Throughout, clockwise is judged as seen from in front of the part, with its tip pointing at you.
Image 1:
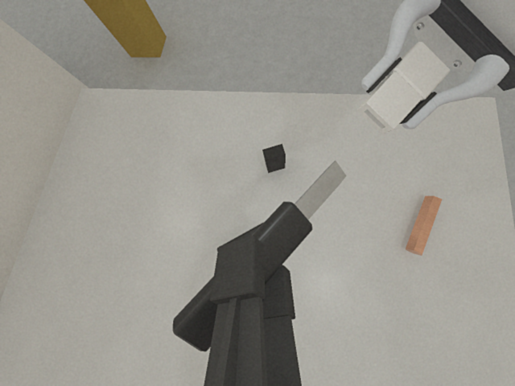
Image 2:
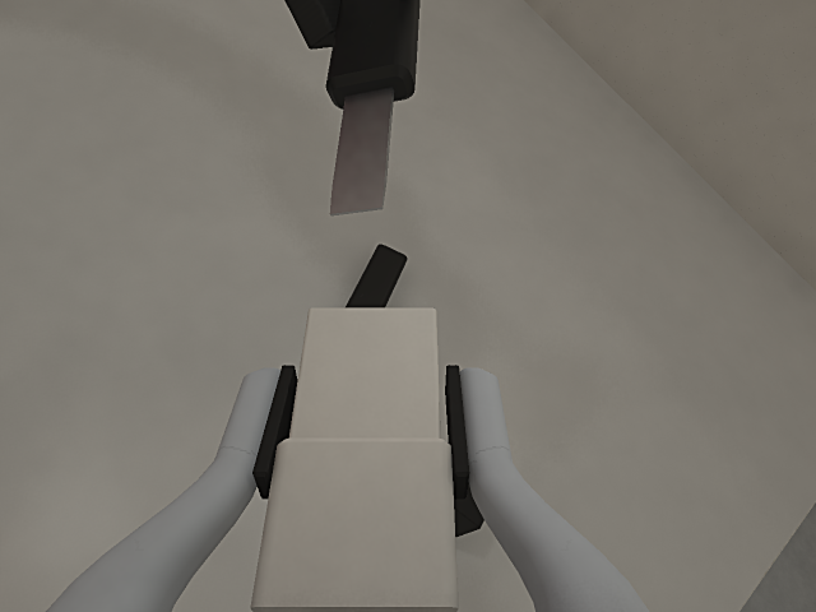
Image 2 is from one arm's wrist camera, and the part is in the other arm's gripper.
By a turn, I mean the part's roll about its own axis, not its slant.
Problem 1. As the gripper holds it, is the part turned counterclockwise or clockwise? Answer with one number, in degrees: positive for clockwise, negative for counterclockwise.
21.8
